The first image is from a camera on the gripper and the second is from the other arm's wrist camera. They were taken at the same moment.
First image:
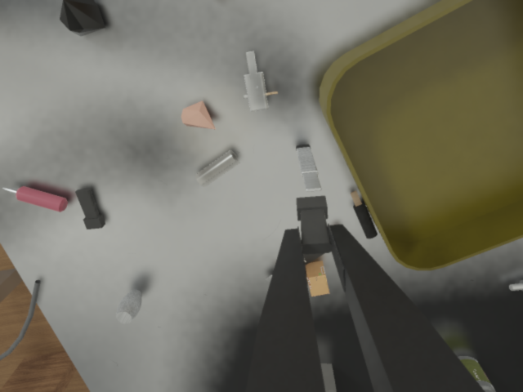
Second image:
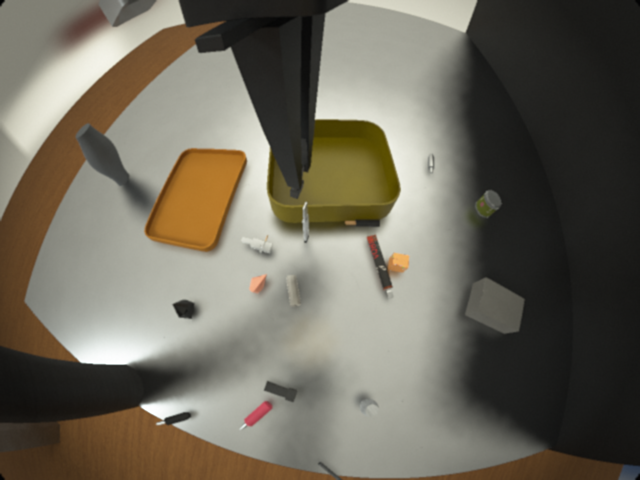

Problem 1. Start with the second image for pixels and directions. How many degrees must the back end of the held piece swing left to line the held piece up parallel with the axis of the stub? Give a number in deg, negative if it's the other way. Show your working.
Leading end at (296, 191)
10 mm back along its center line: (297, 185)
If it were straight, that would be at (296, 184)
The difference has a component of 1.1 px right
At about 1.19 px/mm, that's 1.1 / 1.19 = 0.9 mm
Its back end leans asin(0.9 / 10) = 5° that way, so its leading end points left
Final answer: 5
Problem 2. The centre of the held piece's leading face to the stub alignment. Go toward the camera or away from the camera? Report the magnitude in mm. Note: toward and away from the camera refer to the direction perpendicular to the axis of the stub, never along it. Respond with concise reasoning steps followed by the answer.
The second image: leading end at (296, 191), stub at (305, 205)
The first image: leading end at (311, 202), stub at (313, 190)
Let g be the gap along the axis, d the offset away from the second image's camera, and s the offset to the right in the second image
s ≈ -6.8 mm
In the second image it looks 12.7 mm out along the axis: 0.52 g + 0.85 d + 0.02 s = 12.7
In the first image it looks -2.9 mm across the axis (right is positive): 0.97 d + 0.25 s = -2.9
Solving: g = 26.7 mm, d = -1.2 mm
Final answer: away, 1.2 mm
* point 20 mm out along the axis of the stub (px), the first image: (317, 205)
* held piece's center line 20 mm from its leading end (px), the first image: (313, 226)
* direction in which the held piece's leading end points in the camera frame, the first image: [0.06, -0.52, 0.85]
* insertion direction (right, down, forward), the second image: [-0.03, 0.39, 0.92]
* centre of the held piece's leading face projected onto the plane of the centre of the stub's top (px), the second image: (298, 207)
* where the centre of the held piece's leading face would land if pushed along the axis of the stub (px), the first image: (306, 181)
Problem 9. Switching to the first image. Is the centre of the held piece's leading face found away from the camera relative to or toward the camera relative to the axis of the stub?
toward
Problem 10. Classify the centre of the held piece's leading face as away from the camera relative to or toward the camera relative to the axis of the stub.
toward
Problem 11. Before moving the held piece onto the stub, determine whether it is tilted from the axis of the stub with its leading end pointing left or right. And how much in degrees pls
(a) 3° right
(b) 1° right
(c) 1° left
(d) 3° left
a
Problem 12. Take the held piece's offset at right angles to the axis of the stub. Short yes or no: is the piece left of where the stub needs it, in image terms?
Yes
